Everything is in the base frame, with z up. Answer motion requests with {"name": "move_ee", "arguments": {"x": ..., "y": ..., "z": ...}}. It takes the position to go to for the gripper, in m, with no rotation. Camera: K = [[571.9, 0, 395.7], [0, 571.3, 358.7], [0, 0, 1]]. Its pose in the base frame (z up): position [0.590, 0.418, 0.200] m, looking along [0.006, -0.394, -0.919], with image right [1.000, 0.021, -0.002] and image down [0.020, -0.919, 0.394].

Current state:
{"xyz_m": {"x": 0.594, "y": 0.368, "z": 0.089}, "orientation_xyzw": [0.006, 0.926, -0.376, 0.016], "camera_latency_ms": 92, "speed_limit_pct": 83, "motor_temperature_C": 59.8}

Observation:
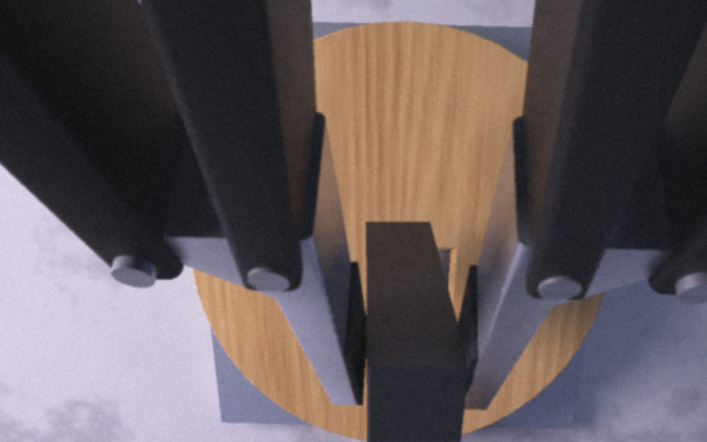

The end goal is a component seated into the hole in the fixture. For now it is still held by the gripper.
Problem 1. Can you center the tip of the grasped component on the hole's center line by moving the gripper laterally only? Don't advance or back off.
{"name": "move_ee", "arguments": {"x": 0.602, "y": 0.356, "z": 0.089}}
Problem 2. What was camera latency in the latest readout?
92 ms
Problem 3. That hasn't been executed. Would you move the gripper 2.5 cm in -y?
{"name": "move_ee", "arguments": {"x": 0.594, "y": 0.343, "z": 0.089}}
